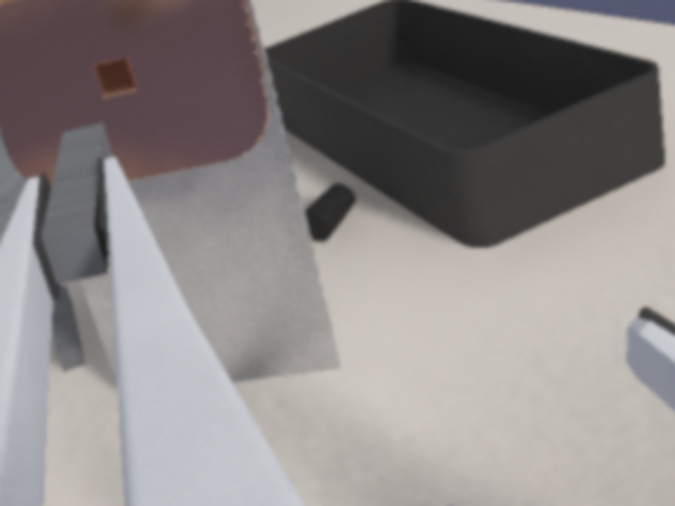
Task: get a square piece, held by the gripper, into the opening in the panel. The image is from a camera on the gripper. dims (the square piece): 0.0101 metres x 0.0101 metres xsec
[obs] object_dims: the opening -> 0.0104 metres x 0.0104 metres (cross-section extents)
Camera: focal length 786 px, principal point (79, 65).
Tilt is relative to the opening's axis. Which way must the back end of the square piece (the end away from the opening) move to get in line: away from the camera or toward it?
Away from the camera
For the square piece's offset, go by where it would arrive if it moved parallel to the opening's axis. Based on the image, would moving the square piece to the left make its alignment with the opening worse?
Yes
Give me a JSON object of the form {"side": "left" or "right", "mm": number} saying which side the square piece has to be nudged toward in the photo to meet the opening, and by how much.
{"side": "right", "mm": 1.7}
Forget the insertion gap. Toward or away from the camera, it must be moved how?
Away from the camera
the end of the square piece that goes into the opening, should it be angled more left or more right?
right
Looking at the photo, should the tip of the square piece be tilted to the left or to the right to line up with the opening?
To the right.
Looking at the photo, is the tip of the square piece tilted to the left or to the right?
To the left.
